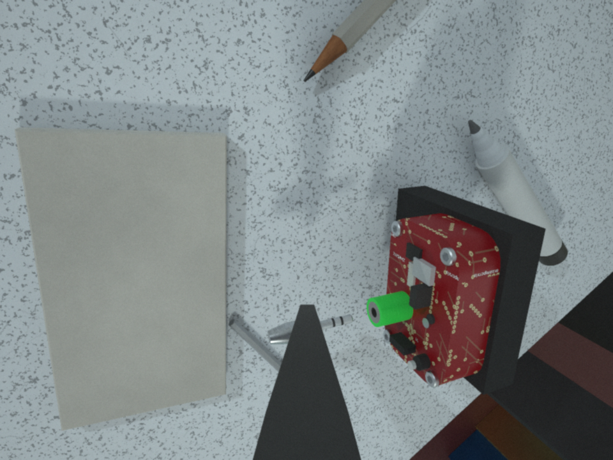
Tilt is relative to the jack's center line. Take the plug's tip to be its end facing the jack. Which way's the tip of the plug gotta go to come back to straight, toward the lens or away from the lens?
Away
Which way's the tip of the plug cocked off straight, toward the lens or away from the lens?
Toward
